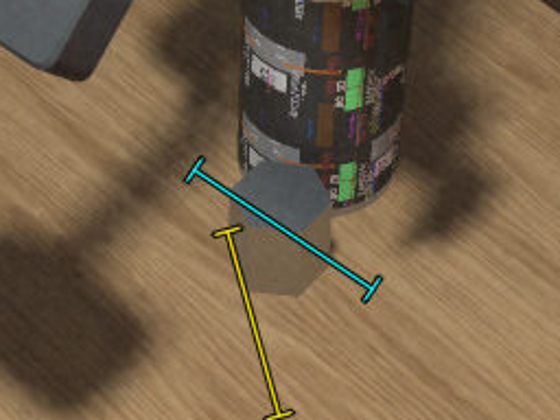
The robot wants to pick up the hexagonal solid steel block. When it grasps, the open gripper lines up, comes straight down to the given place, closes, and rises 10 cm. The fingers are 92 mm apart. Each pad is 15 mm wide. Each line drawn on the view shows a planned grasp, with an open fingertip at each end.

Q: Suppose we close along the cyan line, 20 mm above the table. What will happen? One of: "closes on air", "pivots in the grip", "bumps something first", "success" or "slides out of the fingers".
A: success
